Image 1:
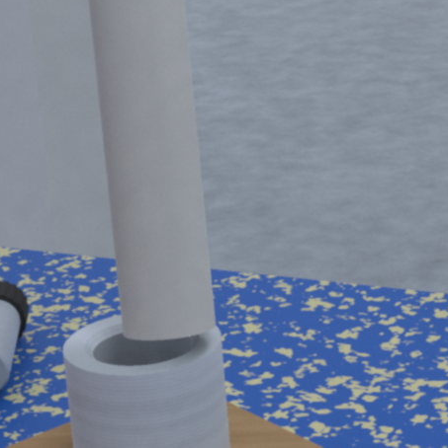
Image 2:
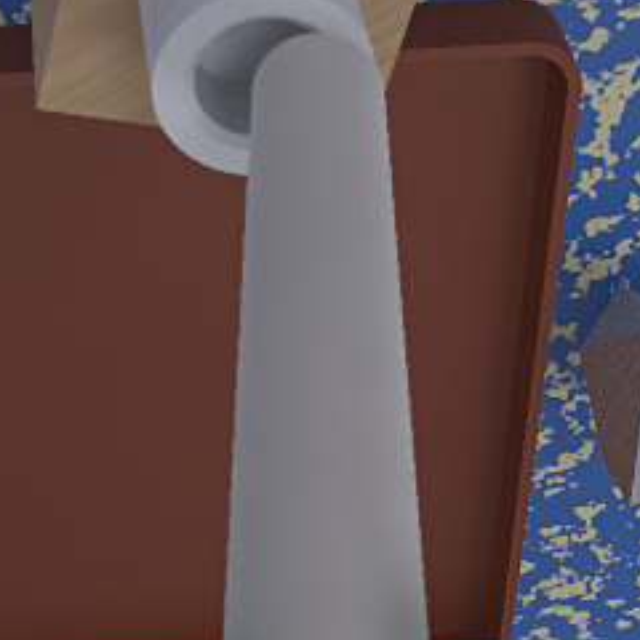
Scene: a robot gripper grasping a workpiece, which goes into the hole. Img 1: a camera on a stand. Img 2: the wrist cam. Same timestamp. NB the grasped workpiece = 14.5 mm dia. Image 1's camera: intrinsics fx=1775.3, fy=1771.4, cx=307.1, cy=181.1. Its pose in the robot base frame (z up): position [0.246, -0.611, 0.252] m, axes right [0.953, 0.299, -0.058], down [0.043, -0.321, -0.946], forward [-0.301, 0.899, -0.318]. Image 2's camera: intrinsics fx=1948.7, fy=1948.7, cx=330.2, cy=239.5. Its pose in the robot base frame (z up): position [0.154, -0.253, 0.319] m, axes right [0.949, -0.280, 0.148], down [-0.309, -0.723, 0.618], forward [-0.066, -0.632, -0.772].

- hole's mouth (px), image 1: (142, 341)
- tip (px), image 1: (169, 329)
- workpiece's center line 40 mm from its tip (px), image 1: (144, 74)
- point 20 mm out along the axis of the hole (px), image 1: (130, 223)
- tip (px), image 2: (318, 93)
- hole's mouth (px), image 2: (264, 84)
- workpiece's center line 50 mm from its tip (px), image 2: (321, 344)
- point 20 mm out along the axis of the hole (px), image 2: (288, 192)
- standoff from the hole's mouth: 3.1 mm
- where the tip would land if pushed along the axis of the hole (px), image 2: (314, 77)
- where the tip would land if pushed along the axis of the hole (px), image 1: (171, 347)
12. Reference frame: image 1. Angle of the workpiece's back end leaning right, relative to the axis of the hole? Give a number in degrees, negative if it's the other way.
-0.5
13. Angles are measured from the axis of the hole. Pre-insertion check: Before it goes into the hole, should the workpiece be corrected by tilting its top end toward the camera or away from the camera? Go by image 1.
Its top end should be tilted 11.4° toward the camera.
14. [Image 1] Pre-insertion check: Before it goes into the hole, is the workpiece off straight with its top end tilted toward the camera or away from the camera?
Its top end is tilted 11.4° away from the camera.
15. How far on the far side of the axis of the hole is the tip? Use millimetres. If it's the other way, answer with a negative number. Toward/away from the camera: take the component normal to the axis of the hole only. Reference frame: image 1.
-3.4
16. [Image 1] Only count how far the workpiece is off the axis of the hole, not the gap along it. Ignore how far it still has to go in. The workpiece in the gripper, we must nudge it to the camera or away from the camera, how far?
Away from the camera, 3.4 mm.
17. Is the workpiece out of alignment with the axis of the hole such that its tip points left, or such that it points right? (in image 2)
right
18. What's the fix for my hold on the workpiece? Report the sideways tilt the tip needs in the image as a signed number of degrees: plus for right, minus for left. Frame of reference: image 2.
-6.1°
